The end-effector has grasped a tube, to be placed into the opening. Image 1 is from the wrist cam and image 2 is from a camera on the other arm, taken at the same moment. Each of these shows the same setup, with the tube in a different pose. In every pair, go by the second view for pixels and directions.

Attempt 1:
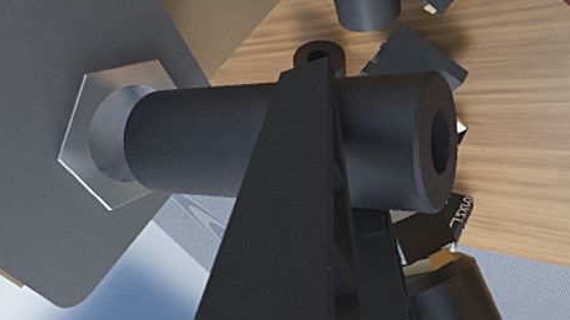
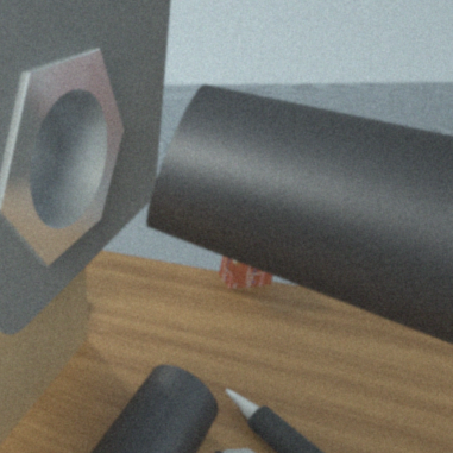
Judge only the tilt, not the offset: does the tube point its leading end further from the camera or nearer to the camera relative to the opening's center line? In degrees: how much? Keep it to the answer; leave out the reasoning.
9° nearer

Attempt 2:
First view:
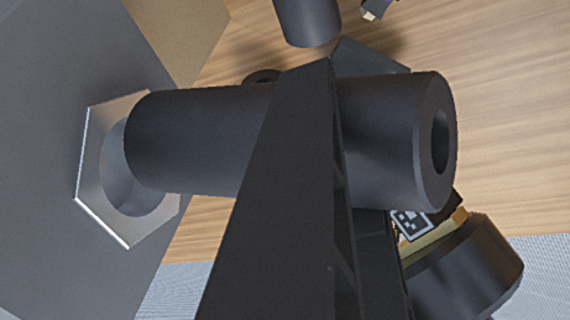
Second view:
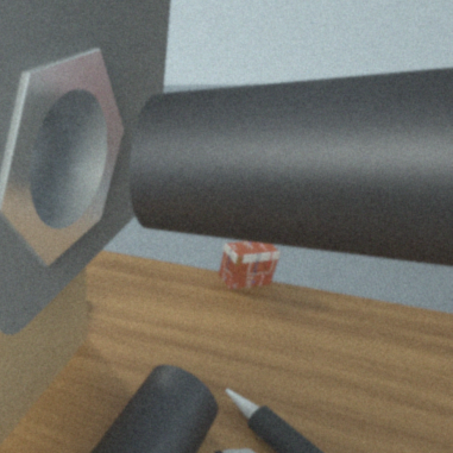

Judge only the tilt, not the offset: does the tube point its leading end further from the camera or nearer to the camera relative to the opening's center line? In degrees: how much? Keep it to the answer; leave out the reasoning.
1° nearer

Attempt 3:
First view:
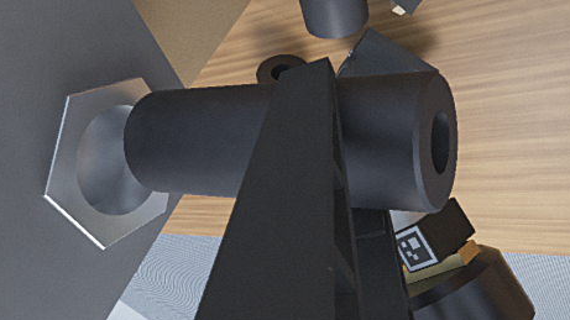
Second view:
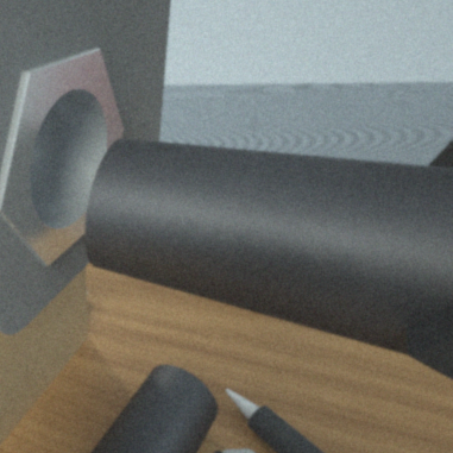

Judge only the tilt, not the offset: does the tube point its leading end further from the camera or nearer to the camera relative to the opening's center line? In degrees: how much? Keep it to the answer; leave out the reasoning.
5° nearer

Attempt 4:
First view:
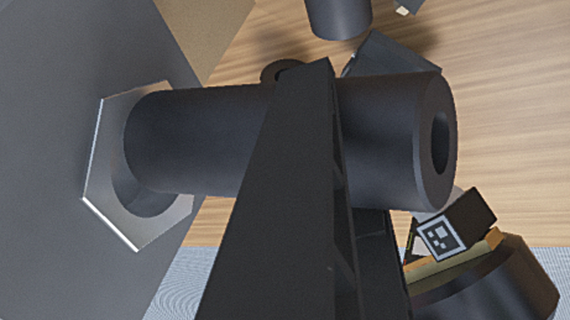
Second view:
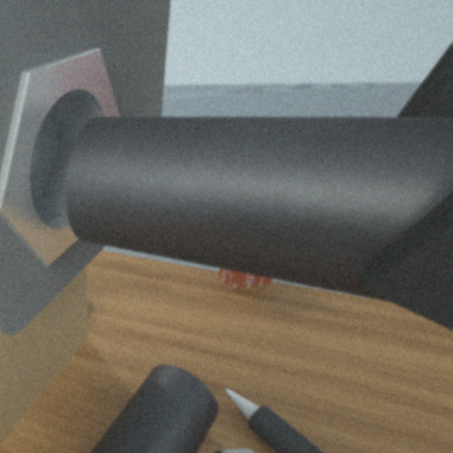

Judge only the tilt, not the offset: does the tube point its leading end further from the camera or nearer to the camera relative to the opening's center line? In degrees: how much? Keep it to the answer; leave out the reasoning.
4° nearer

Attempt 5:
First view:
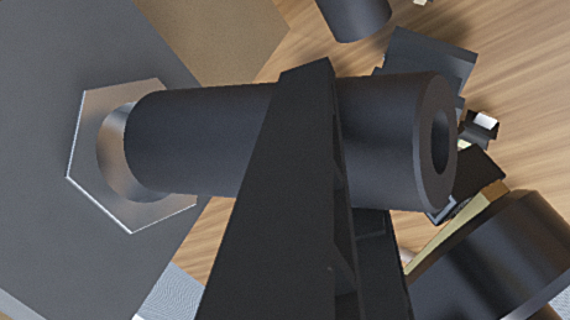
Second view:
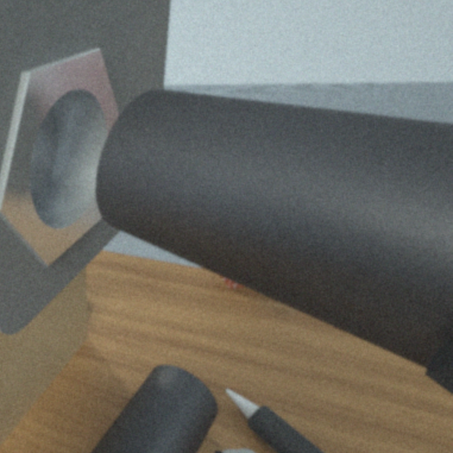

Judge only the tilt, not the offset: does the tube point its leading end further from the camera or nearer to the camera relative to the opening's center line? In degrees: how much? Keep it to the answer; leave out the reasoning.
10° further
